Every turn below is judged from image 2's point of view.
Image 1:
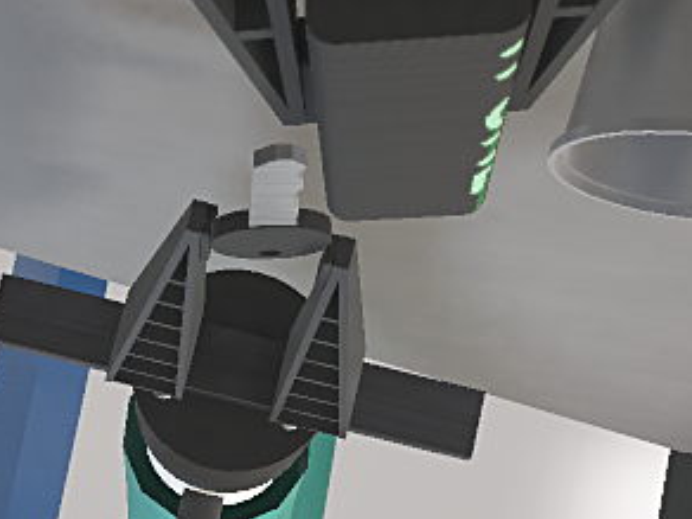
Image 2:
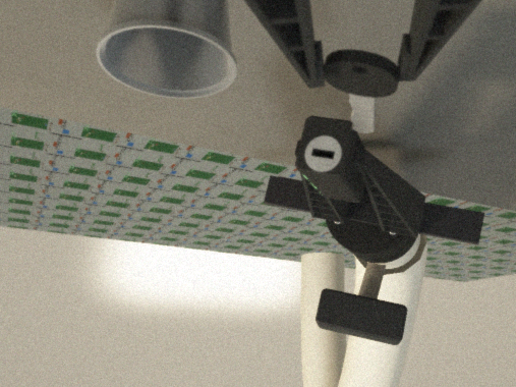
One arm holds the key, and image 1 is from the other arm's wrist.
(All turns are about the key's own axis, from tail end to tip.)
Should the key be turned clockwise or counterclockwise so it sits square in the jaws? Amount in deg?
15 deg counterclockwise
